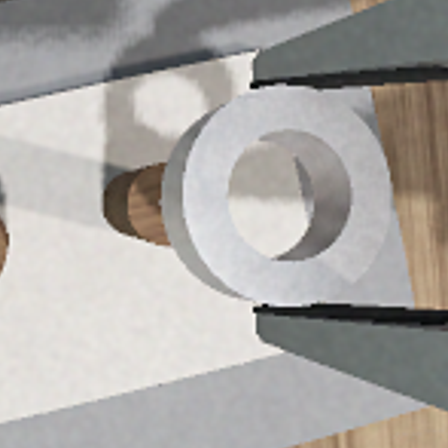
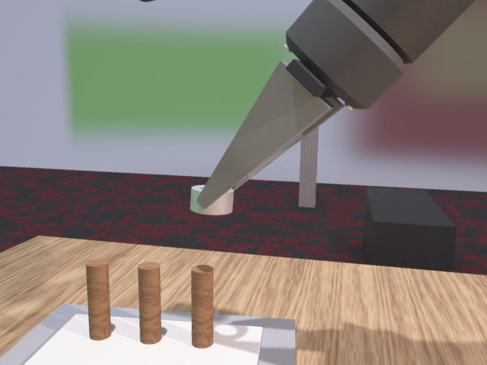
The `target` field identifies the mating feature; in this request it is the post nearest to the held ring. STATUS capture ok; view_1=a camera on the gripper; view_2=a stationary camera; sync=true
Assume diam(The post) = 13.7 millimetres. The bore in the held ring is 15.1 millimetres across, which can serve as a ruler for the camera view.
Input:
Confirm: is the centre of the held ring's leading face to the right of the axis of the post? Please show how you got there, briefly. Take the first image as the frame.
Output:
Leading end at (258, 199), post at (169, 204)
Gap along the axis ≈ 37.8 mm
Pushed straight on, it lands at (203, 199)
Its miss has a component of 34.3 px right
Scale that way ≈ 6.04 px/mm
Offset = 34.3 / 6.04 = 5.7 mm
Final answer: yes
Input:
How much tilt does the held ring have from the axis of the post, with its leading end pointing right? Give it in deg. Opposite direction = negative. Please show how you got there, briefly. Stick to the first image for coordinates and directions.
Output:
Leading end at (258, 199)
10 mm back along its center line: (282, 196)
If it were straight, that would be at (278, 199)
The difference has a component of 4.3 px right
At about 8.23 px/mm, that's 4.3 / 8.23 = 0.5 mm
Its rear end leans asin(0.5 / 10) = 3° that way, so its leading end points left
Final answer: -3
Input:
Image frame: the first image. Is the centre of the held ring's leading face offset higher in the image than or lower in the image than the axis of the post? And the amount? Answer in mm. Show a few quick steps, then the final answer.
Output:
Leading end at (258, 199), post at (169, 204)
Gap along the axis ≈ 37.8 mm
Pushed straight on, it lands at (203, 199)
Its miss has a component of 4.6 px toward the top of the picture
Scale that way ≈ 6.17 px/mm
Offset = 4.6 / 6.17 = 0.7 mm
Final answer: 0.7 mm higher
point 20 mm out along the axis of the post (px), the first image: (190, 204)
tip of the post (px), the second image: (202, 268)
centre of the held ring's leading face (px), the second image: (211, 210)
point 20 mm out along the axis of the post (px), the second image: (202, 237)
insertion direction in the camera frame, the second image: [-0.01, 0.98, 0.18]
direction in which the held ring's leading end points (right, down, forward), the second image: [-0.08, 0.98, 0.16]
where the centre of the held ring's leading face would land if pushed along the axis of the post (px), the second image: (211, 269)
